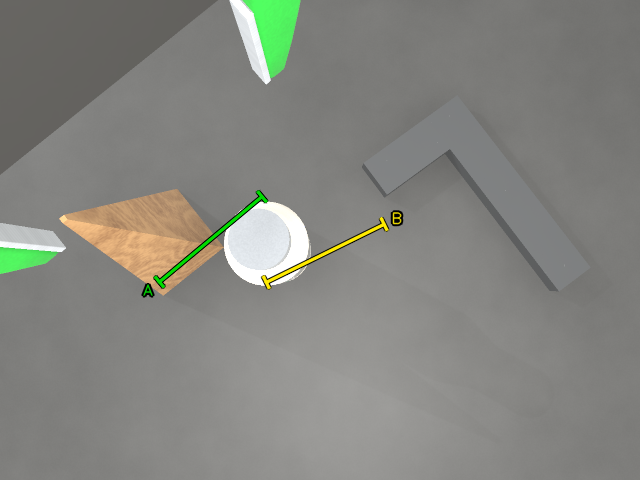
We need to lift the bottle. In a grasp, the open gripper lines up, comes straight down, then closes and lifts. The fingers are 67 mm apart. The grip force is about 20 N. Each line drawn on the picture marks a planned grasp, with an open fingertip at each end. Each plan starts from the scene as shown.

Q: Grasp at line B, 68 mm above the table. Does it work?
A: No

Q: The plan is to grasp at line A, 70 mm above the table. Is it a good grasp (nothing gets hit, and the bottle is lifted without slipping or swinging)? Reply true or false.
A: false

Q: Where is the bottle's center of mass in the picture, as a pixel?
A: (271, 246)
